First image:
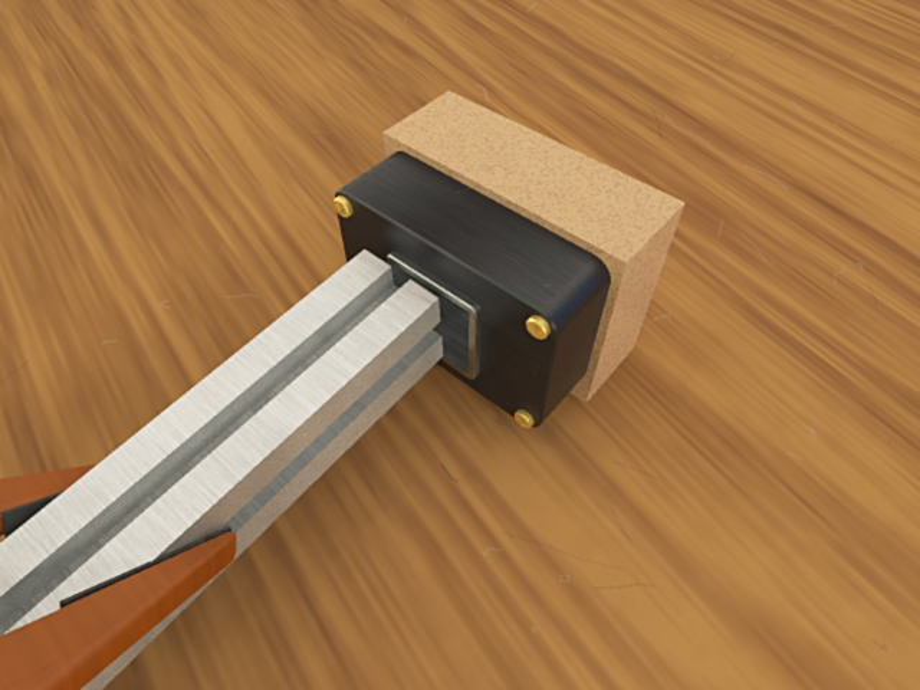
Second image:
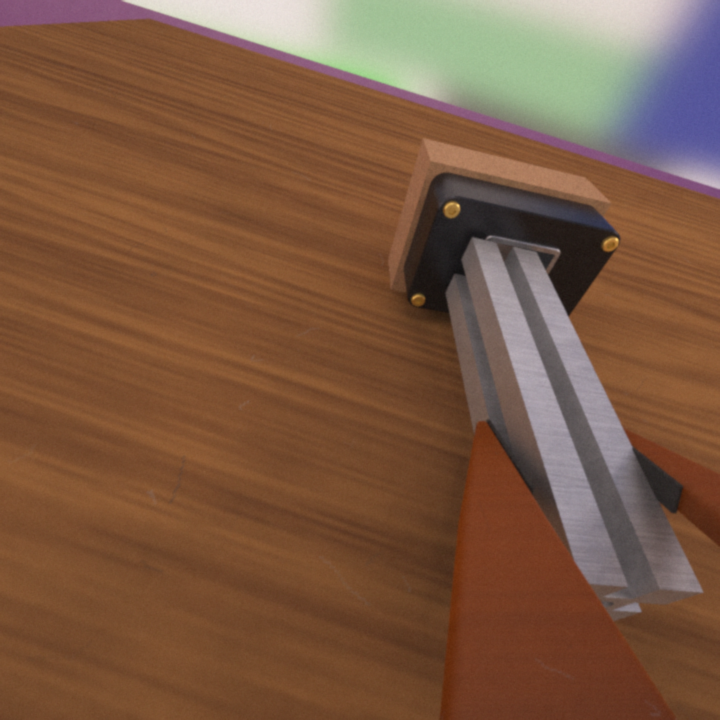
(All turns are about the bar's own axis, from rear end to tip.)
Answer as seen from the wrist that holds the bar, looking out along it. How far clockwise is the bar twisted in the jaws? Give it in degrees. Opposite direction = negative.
14
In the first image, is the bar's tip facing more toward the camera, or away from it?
Away
